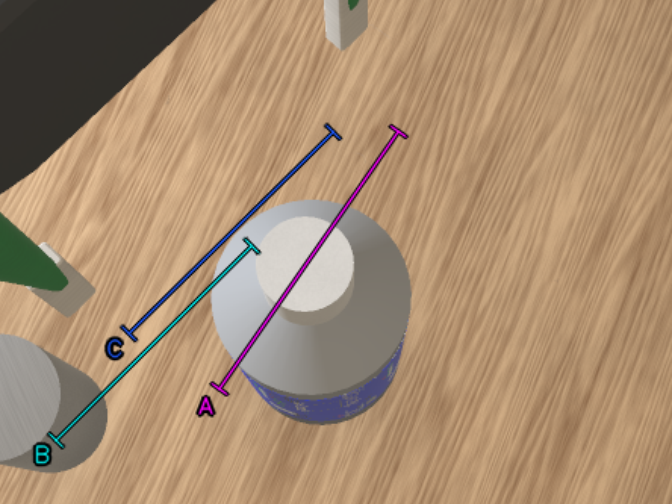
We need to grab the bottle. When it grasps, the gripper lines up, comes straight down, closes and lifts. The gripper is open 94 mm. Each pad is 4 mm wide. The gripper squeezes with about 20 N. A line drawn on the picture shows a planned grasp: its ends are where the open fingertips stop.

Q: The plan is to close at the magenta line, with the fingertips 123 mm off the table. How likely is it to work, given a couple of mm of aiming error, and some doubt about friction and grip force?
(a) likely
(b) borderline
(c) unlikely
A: a
